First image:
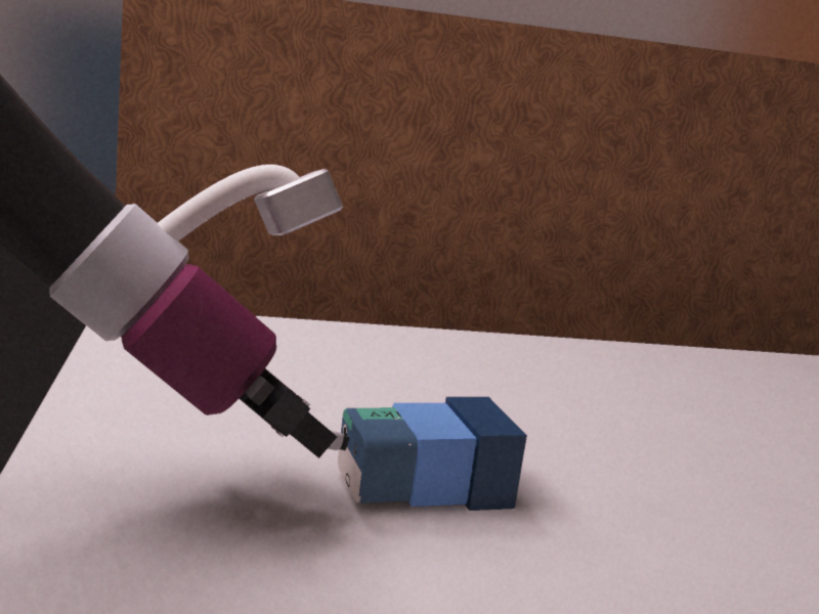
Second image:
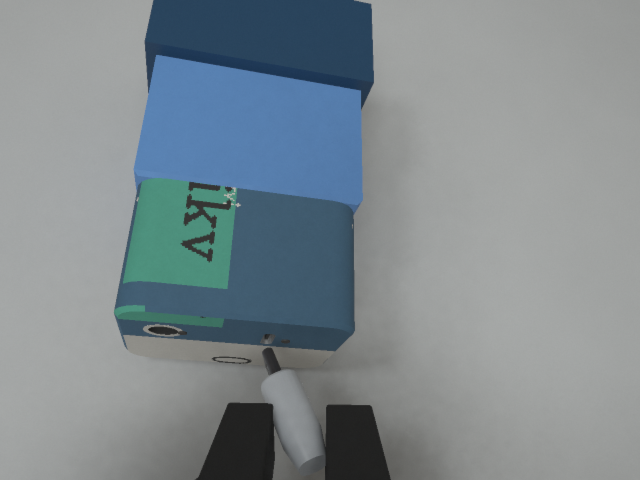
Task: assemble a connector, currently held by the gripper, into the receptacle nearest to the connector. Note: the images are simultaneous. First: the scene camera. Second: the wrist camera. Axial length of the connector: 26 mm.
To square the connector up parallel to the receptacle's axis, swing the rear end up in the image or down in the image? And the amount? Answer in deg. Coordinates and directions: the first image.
down, 11°

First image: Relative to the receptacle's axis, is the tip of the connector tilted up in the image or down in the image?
down

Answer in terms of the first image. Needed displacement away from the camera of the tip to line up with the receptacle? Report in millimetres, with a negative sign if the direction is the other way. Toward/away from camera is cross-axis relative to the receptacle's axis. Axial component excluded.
1

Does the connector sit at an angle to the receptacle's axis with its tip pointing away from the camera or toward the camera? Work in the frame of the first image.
away

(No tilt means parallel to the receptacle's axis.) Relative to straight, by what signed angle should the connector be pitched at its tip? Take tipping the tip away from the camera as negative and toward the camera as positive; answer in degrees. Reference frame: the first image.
+28°

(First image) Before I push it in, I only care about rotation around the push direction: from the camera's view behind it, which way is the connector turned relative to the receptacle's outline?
Counterclockwise
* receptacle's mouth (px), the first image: (354, 449)
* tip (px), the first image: (346, 443)
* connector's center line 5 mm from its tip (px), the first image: (340, 442)
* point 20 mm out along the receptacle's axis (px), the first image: (320, 449)
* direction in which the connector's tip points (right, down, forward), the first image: [0.68, 0.28, 0.68]
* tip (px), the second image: (268, 357)
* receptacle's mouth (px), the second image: (267, 339)
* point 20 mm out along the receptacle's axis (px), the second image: (262, 429)
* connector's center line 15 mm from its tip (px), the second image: (293, 415)
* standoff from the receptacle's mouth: 5 mm
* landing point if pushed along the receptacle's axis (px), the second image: (269, 335)
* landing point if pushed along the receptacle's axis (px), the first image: (355, 443)

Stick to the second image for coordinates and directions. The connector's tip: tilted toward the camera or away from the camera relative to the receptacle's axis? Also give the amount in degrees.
away, 20°
